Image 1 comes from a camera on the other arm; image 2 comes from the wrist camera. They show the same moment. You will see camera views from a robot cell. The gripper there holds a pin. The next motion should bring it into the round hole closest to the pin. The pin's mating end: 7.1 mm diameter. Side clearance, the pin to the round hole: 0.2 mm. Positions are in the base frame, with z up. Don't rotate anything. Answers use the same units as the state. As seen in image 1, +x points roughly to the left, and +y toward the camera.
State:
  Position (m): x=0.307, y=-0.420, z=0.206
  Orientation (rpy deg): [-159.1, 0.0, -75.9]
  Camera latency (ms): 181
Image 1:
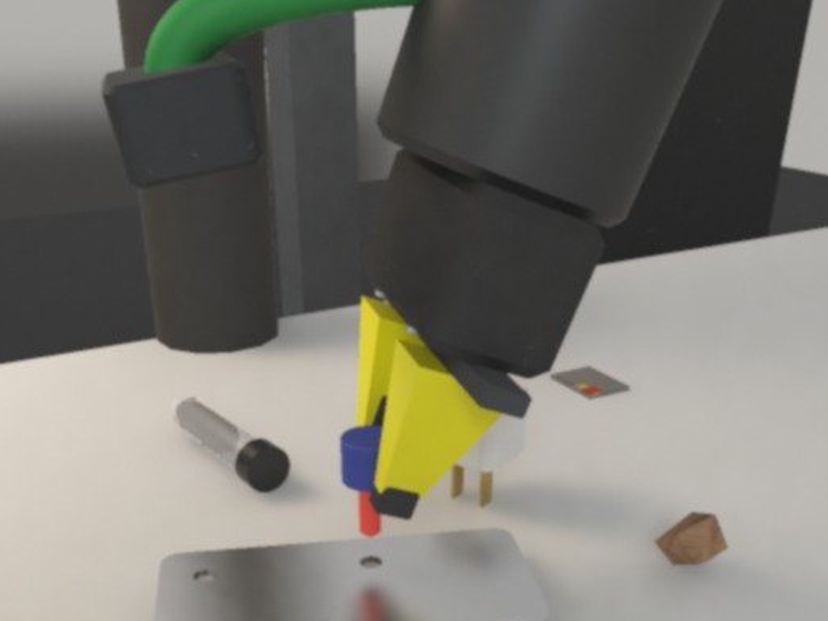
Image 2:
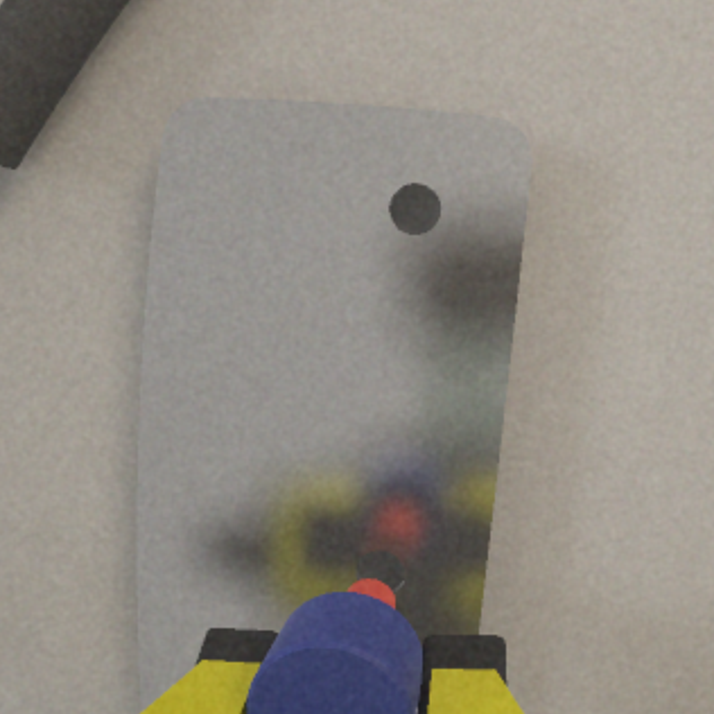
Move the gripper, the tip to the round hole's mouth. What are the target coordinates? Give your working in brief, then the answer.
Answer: Now at x=0.307, y=-0.420, z=0.206
Move by x=0.000, y=0.000, z=-0.011
x: 0.307 + 0.000 = 0.307
y: -0.420 + 0.000 = -0.420
z: 0.206 - 0.011 = 0.195
So: x=0.307, y=-0.420, z=0.195
